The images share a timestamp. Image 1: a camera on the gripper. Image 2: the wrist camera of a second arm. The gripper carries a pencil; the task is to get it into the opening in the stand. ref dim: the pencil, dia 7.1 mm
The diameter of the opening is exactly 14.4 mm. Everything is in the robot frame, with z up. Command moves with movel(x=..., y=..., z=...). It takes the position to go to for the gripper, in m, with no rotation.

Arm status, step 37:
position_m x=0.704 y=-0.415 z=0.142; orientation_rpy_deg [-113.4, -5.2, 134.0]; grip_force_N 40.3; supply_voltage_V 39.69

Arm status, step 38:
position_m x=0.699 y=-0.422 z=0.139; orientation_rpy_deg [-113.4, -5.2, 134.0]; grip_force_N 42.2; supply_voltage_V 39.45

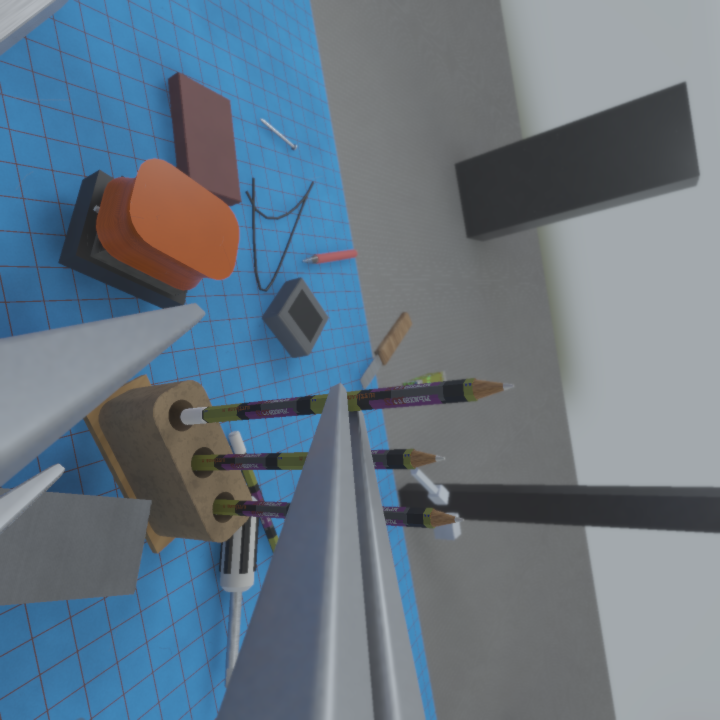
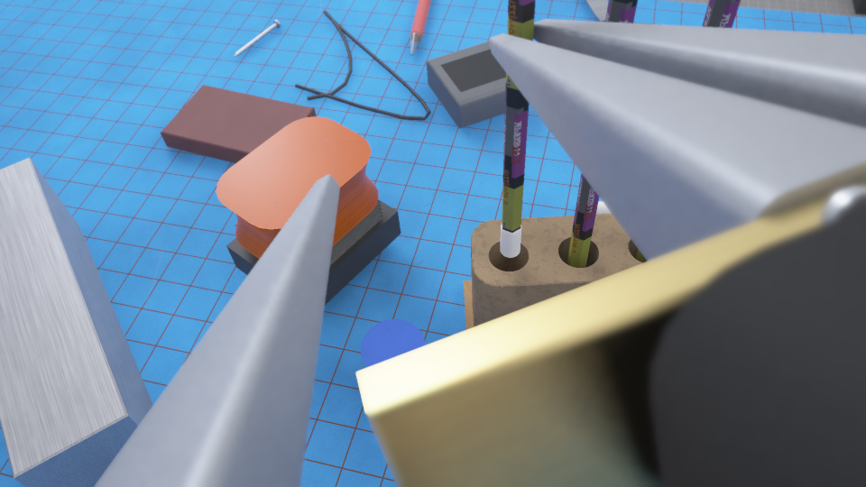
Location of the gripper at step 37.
x=0.704 y=-0.415 z=0.142

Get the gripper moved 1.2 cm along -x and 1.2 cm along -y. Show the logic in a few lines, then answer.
Now at x=0.699 y=-0.422 z=0.139
Move by x=-0.012 y=-0.012 z=0.000
x: 0.699 - 0.012 = 0.687
y: -0.422 - 0.012 = -0.434
z: 0.139 + 0.000 = 0.139
So: movel(x=0.687, y=-0.434, z=0.139)
